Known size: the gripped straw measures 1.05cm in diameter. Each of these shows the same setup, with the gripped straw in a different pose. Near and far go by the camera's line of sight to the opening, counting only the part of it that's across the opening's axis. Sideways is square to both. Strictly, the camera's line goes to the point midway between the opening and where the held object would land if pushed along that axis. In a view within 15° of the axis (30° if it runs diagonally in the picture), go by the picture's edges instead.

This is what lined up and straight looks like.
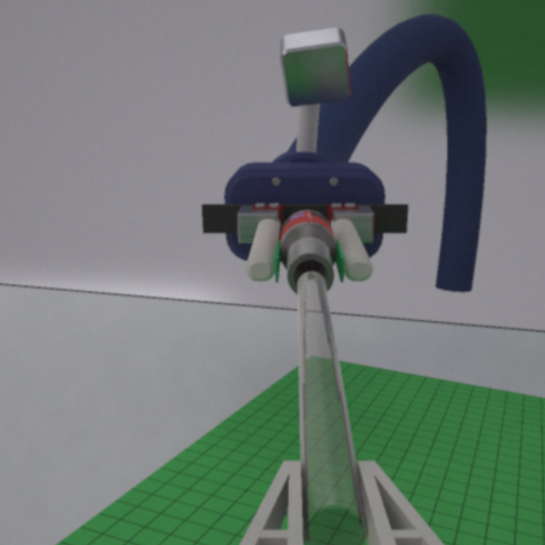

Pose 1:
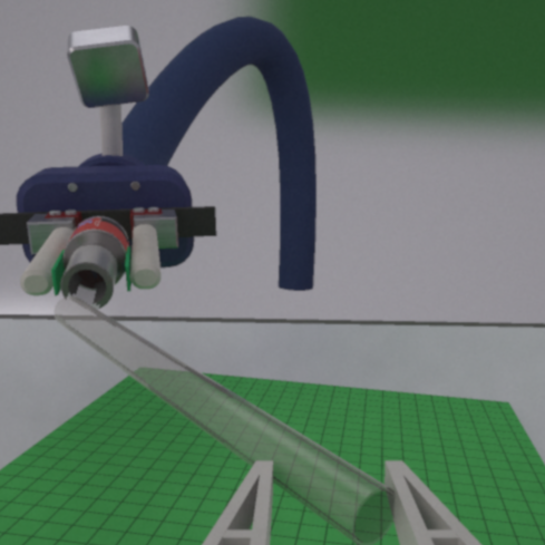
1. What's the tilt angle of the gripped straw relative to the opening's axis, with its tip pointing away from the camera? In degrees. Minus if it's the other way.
11
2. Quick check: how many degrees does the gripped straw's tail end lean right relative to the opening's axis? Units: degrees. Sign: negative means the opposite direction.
23
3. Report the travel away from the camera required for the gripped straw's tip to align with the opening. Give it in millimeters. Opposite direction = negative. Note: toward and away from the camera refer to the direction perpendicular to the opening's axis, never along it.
-3.6
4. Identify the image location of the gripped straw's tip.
(70, 311)
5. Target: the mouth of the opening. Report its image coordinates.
(87, 287)

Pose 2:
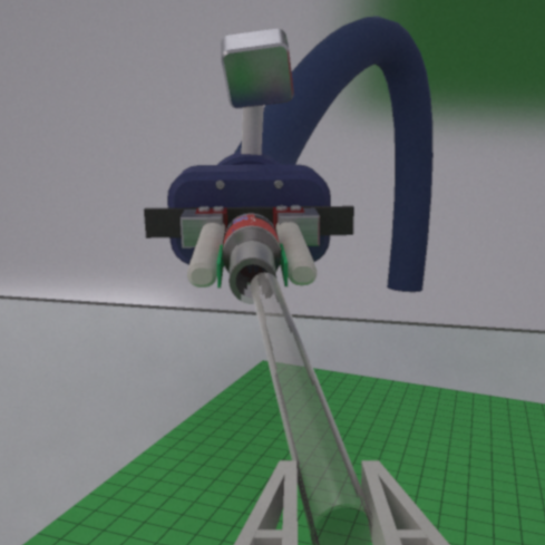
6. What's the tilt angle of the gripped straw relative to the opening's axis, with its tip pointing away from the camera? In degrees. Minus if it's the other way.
0
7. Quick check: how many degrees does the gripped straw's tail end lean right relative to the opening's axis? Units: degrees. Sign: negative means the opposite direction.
3
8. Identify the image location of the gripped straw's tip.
(264, 286)
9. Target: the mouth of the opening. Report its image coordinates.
(253, 281)

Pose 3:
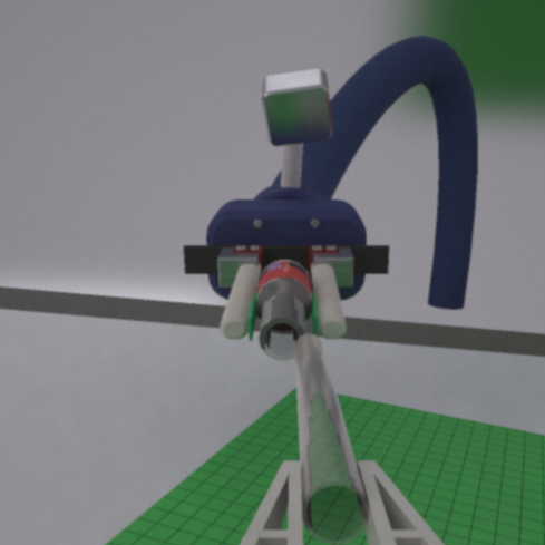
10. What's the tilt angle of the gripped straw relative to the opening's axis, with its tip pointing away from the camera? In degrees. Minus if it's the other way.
11
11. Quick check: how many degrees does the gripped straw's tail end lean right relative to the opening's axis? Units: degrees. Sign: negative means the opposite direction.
0
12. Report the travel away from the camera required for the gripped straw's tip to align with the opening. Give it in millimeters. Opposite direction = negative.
-0.4
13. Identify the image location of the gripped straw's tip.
(308, 347)
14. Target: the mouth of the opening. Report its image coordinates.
(282, 339)

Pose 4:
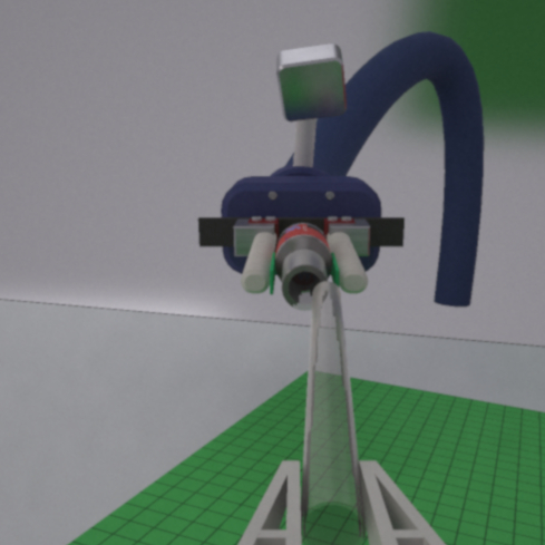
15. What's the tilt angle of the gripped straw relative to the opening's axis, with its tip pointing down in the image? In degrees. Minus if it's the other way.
0
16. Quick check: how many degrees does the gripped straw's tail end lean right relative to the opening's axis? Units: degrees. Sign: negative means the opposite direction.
-2
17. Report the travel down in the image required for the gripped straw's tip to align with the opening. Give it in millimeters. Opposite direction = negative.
0.2
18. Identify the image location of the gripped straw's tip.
(326, 294)
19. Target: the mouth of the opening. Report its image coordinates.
(305, 288)

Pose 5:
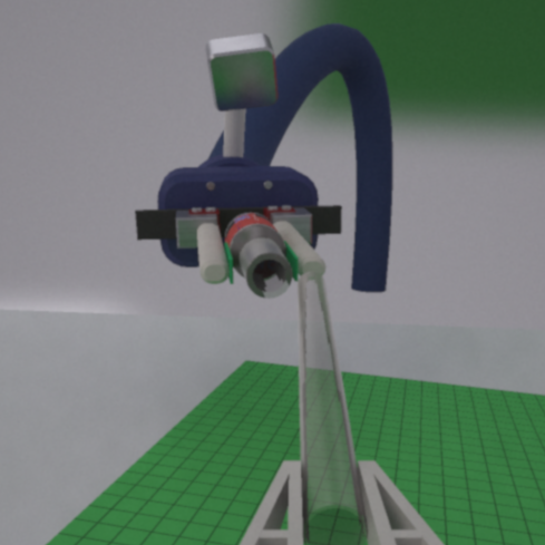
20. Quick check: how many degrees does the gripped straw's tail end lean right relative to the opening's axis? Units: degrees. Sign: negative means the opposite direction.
-8
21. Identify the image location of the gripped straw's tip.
(311, 285)
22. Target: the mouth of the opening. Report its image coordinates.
(269, 275)

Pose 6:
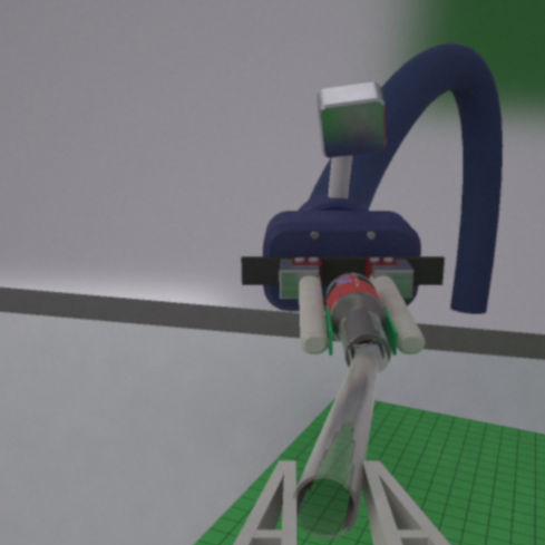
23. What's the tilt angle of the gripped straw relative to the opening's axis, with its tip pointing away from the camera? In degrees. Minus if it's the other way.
16
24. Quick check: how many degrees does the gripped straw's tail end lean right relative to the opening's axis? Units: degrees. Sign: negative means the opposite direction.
-5
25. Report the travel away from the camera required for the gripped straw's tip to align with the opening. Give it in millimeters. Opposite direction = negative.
1.5
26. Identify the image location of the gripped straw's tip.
(365, 365)
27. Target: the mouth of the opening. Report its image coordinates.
(367, 355)

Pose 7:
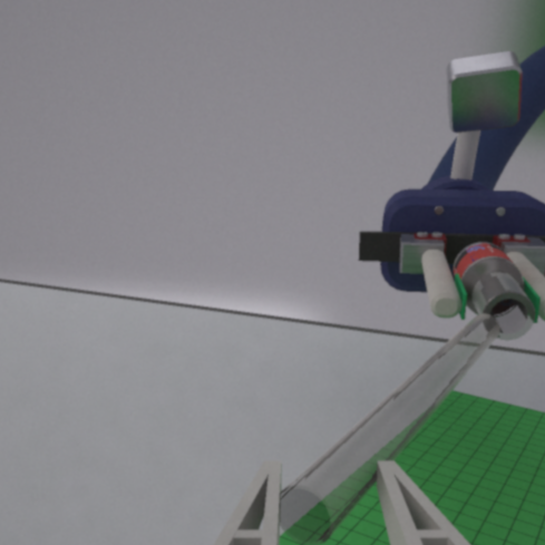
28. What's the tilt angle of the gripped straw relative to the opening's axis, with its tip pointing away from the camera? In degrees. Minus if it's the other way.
13
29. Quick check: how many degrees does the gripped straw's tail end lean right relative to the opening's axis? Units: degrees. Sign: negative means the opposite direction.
-14
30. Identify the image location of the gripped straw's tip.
(484, 328)
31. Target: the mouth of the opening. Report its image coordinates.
(508, 316)
